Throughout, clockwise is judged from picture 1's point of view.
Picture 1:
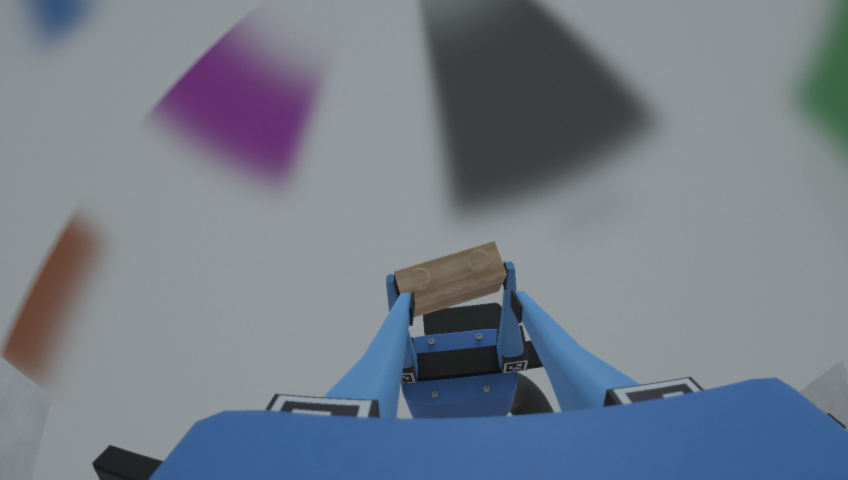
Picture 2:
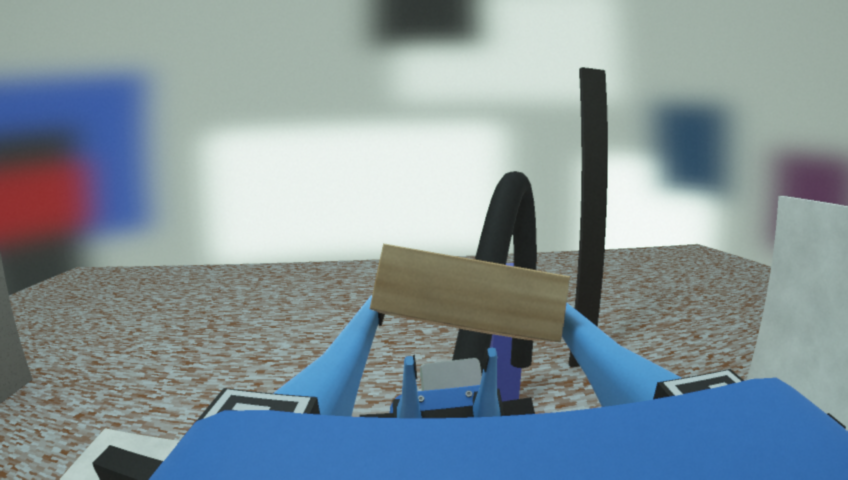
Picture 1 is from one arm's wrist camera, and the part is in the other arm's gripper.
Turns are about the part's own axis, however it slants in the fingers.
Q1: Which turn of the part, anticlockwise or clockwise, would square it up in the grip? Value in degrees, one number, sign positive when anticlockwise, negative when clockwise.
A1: -11
